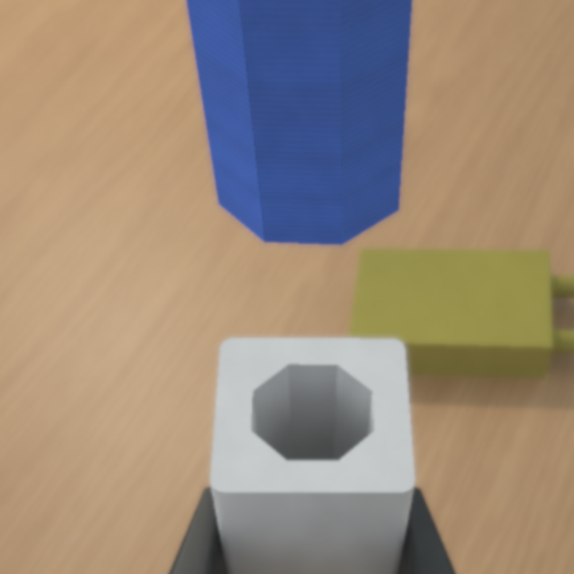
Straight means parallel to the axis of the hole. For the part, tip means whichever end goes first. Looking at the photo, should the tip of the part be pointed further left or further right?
It should be pointed further left.
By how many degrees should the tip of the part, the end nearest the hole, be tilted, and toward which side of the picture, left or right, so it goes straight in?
2° to the left
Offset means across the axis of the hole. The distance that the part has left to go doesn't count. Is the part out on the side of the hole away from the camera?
No
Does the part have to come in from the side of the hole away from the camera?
No
